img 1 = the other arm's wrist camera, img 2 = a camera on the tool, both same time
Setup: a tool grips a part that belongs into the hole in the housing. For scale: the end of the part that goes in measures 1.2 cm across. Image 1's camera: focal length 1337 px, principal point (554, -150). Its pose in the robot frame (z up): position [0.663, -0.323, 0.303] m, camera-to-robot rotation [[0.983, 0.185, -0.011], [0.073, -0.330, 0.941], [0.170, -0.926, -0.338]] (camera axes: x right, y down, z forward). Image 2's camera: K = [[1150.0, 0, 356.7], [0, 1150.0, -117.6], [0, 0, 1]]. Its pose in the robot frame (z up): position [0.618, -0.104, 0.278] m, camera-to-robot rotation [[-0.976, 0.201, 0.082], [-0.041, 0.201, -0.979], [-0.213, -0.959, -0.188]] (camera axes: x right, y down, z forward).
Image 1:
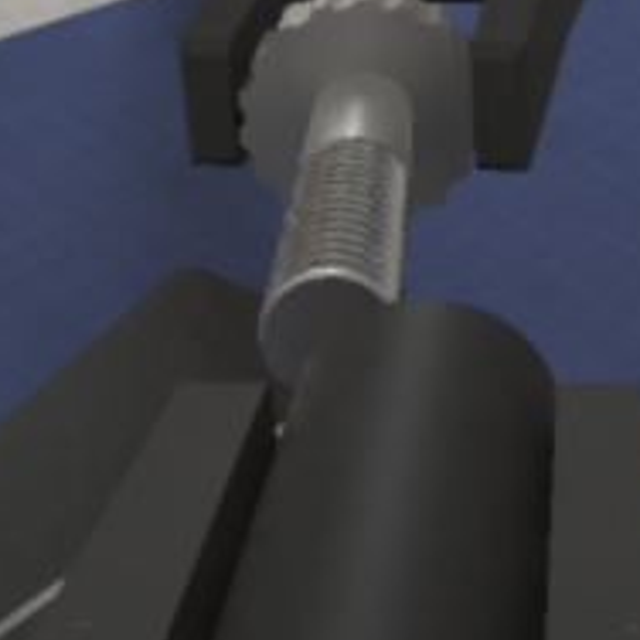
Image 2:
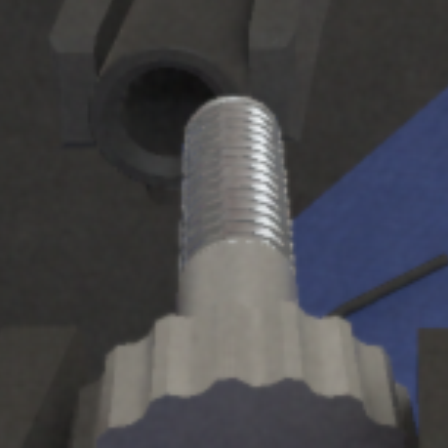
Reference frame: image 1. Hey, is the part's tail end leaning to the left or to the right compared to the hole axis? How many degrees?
5° left
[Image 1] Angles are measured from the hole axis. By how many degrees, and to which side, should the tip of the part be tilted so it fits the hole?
5° to the left
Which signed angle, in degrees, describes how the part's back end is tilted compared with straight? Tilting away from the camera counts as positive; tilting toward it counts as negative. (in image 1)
+5°
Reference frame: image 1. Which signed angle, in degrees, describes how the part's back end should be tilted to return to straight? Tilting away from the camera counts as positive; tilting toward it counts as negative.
-5°
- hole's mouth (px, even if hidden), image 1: (429, 412)
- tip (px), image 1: (329, 336)
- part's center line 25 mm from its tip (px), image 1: (350, 201)
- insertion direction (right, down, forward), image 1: [-0.03, 0.25, -0.97]
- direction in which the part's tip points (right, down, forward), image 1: [0.08, 0.19, -0.98]
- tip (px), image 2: (232, 136)
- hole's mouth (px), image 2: (167, 119)
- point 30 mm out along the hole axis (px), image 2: (123, 259)
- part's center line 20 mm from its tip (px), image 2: (235, 239)
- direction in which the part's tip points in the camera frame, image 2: [-0.12, -0.34, 0.93]
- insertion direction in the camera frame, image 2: [-0.01, -0.28, 0.96]
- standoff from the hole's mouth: 7 mm
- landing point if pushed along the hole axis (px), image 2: (238, 107)
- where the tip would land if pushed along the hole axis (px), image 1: (310, 395)
